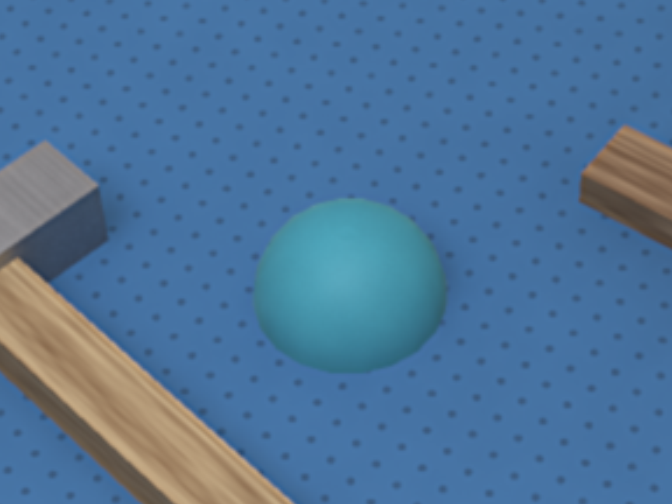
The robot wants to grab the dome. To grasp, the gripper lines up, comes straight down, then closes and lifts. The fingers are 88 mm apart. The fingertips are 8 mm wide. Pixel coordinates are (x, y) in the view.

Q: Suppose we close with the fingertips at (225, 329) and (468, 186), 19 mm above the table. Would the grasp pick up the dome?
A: No
